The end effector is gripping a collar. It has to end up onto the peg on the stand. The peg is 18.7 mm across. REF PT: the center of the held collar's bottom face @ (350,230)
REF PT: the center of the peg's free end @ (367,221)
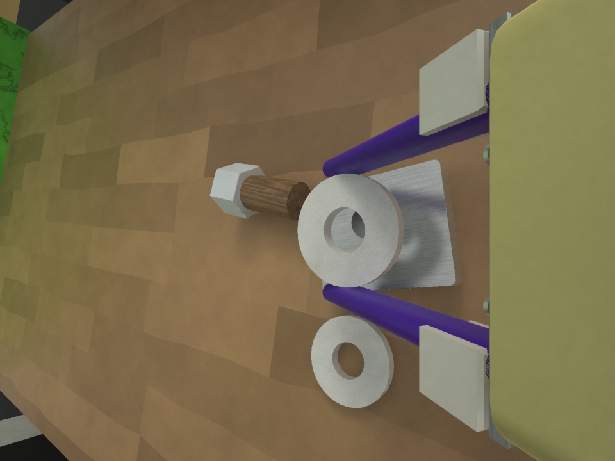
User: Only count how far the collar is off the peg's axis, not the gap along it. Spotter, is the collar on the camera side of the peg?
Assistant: No
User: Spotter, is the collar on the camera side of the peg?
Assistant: No
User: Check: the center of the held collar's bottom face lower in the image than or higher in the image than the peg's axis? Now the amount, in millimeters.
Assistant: lower, 7.1 mm
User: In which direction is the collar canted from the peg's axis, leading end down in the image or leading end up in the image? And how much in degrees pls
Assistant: up, 7°
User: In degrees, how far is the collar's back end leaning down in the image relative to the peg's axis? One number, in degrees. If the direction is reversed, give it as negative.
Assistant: 7
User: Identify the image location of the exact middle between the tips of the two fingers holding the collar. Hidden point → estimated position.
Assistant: (337,230)
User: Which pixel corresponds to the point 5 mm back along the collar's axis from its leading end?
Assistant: (345,230)
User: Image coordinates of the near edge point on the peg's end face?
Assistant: (382,225)
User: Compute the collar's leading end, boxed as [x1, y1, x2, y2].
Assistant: [305, 175, 404, 285]
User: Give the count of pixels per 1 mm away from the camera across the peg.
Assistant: 1.7
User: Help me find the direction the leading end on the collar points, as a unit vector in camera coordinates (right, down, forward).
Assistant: [0.57, 0.00, 0.82]
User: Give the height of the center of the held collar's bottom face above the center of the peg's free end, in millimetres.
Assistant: 11.6 mm
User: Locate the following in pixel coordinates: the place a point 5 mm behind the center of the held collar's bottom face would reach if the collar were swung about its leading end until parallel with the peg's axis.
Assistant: (346,229)
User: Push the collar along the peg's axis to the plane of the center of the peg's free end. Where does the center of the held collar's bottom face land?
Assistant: (360,233)
